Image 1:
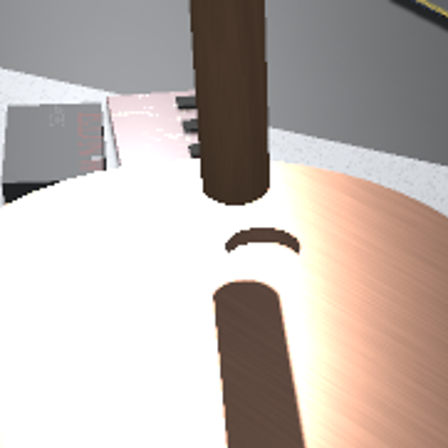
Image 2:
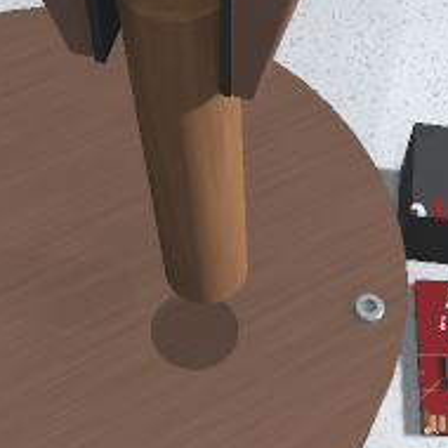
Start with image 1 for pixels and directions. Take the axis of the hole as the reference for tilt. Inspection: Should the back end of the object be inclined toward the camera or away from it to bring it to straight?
The back end should be inclined 3° away from the camera.
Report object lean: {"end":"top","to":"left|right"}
{"end":"top","to":"left"}
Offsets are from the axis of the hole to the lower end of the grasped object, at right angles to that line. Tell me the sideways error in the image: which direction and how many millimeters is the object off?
Left, 5.7 mm
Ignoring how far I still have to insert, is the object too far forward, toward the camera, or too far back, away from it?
It's too far back.
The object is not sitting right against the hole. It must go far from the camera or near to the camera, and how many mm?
Near to the camera, by 1.1 mm.
